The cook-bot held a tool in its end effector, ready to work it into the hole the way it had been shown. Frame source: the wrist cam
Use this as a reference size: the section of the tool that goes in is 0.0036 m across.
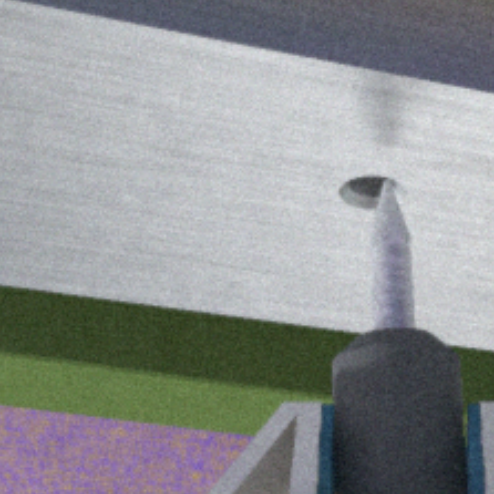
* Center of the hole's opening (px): x=372, y=193
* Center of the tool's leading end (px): x=387, y=180
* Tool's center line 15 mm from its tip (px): x=394, y=340
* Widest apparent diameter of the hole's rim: 48 px
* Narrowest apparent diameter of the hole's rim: 24 px
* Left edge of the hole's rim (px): x=348, y=192
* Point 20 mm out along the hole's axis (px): x=371, y=392
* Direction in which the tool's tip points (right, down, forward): [-0.05, -0.97, 0.24]
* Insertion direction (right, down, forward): [0.00, -0.94, 0.33]
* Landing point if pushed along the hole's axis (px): x=387, y=163
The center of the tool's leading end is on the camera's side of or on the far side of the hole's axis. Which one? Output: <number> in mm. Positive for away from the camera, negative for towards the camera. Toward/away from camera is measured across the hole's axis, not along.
-5.4
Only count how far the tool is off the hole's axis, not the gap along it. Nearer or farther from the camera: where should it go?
farther
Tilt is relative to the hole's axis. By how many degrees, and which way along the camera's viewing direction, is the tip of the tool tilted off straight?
5.3° toward the camera
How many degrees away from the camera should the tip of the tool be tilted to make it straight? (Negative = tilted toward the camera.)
5.3°
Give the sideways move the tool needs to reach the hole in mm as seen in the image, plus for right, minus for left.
-1.4 mm
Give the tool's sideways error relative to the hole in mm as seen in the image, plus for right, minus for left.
+1.4 mm
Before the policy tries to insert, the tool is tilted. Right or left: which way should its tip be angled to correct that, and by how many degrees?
Right, 2.6 degrees
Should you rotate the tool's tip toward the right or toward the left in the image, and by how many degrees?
Toward the right, 2.6°
